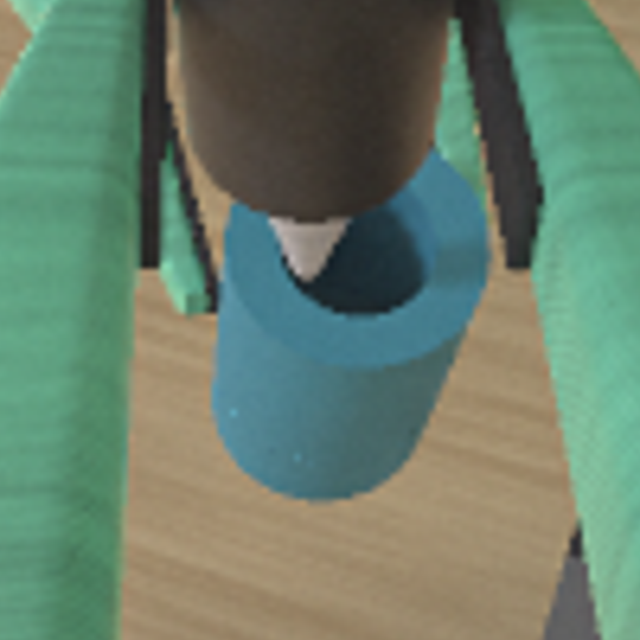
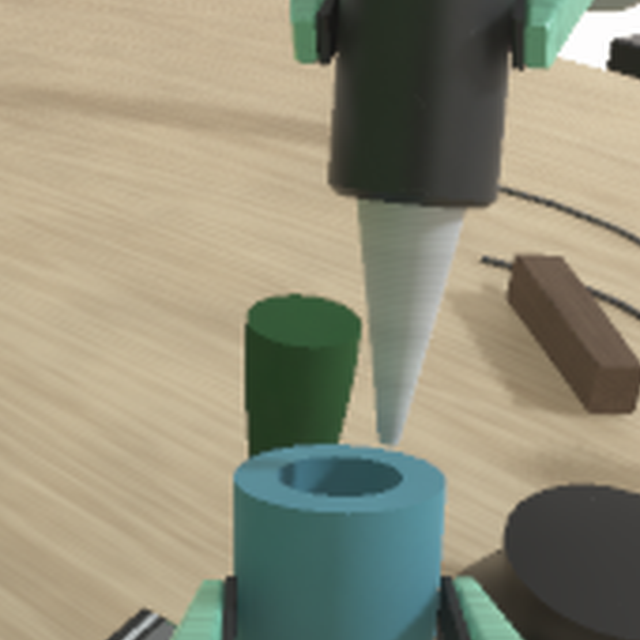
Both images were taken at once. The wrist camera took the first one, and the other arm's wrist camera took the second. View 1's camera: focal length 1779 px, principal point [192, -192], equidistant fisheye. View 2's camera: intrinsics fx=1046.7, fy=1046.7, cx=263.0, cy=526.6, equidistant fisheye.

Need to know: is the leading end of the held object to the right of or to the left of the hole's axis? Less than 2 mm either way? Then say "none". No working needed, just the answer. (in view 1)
left
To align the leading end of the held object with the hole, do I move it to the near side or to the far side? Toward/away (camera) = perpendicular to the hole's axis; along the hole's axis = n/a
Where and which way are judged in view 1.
far side
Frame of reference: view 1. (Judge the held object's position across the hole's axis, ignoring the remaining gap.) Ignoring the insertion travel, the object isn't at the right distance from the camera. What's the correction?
Move it farther from the camera.
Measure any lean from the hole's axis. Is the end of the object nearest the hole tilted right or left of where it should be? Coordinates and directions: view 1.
right
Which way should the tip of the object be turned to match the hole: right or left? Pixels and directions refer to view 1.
Left
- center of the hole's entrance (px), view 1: [358, 243]
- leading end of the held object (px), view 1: [307, 266]
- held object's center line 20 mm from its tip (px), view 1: [310, 153]
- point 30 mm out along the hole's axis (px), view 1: [401, 64]
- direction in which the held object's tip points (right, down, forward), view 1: [0.04, 0.62, 0.78]
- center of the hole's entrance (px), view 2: [339, 475]
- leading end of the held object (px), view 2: [388, 442]
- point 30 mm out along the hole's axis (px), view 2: [345, 186]
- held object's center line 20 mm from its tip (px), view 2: [406, 255]
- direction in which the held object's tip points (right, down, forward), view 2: [-0.06, 0.92, 0.38]
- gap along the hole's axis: 3.0 mm
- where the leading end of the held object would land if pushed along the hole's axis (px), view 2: [387, 469]
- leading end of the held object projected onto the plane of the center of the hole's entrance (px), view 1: [304, 280]
